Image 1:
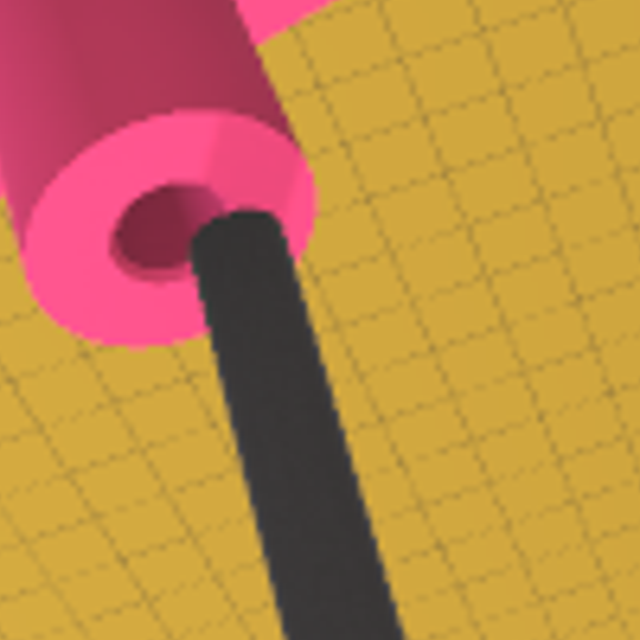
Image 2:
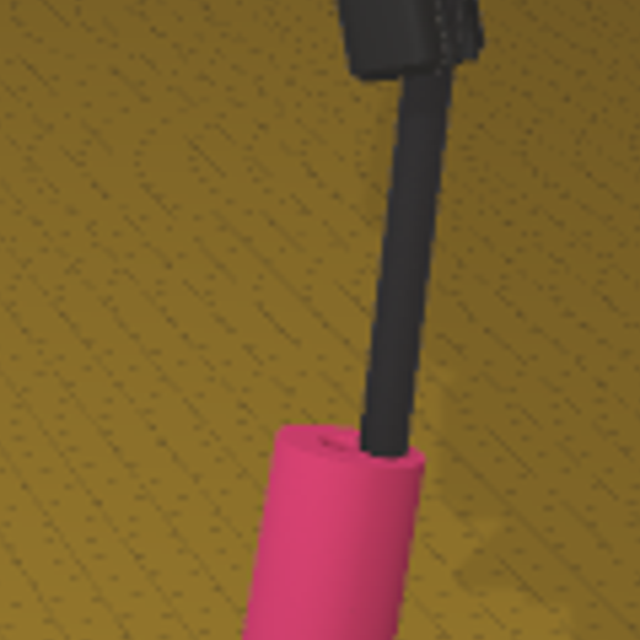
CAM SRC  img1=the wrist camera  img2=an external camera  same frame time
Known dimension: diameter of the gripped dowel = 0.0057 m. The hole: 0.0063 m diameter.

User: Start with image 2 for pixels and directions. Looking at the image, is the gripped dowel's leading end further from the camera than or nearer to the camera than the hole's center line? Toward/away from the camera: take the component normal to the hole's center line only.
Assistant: nearer
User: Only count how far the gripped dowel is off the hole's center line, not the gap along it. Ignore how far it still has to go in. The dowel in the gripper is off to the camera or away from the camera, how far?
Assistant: To the camera, 1.2 mm.
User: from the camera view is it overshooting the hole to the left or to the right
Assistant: to the right
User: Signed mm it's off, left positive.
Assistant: -3.5 mm
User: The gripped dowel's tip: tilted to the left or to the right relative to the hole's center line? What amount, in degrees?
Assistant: 3 degrees right
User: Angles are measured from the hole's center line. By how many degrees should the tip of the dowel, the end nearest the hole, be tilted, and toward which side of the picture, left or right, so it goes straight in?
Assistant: 3° to the left
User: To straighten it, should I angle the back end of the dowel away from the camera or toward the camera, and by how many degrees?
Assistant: Away from the camera, 8 degrees
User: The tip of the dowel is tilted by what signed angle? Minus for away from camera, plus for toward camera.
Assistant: -8°
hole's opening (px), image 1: (173, 232)
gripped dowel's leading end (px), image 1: (236, 242)
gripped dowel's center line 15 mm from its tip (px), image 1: (296, 463)
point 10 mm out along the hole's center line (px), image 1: (216, 355)
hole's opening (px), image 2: (351, 445)
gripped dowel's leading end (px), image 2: (382, 448)
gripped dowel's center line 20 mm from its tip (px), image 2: (403, 280)
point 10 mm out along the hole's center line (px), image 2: (365, 359)
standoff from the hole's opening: 0.6 mm
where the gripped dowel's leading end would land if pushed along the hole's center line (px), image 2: (382, 453)
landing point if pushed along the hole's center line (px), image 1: (234, 235)
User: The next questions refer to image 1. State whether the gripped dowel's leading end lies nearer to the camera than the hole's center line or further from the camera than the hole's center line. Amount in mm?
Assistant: 2.0 mm further
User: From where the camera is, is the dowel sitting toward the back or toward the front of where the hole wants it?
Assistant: back
